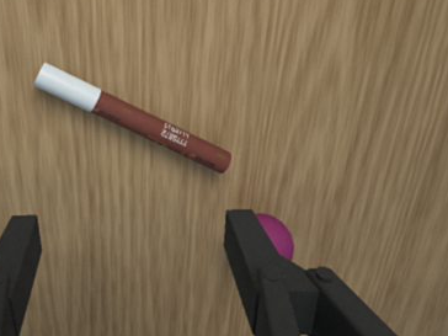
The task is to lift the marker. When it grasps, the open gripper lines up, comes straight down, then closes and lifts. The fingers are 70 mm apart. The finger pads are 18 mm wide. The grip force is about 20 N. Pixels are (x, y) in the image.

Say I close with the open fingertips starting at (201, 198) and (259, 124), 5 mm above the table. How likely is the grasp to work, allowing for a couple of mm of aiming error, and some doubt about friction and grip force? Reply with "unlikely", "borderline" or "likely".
likely
